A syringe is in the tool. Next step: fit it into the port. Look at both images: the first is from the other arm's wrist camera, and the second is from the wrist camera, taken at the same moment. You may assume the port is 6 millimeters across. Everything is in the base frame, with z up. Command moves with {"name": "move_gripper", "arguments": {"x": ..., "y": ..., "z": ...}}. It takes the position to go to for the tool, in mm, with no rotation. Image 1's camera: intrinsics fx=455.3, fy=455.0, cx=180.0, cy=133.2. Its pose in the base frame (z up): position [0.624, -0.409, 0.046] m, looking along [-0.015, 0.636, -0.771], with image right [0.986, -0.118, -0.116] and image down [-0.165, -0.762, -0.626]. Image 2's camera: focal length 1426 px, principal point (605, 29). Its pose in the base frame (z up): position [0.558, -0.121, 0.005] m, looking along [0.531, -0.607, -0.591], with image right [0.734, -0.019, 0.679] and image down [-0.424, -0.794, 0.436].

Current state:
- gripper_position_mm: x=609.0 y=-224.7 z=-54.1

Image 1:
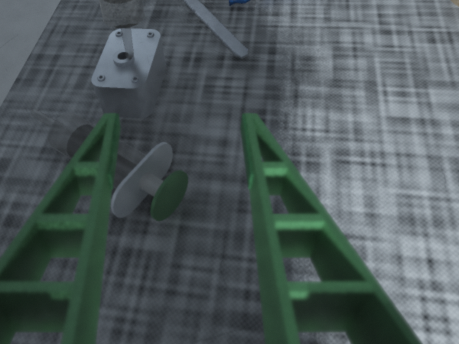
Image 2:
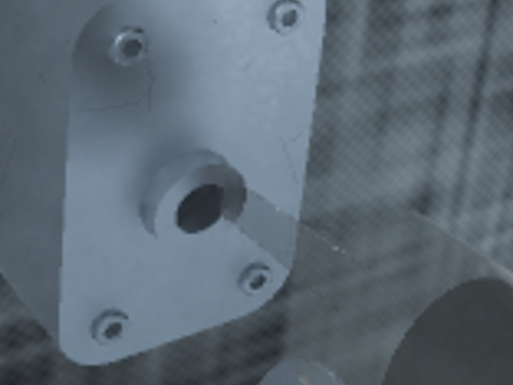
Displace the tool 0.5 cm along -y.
{"name": "move_gripper", "arguments": {"x": 609.0, "y": -229.7, "z": -54.1}}
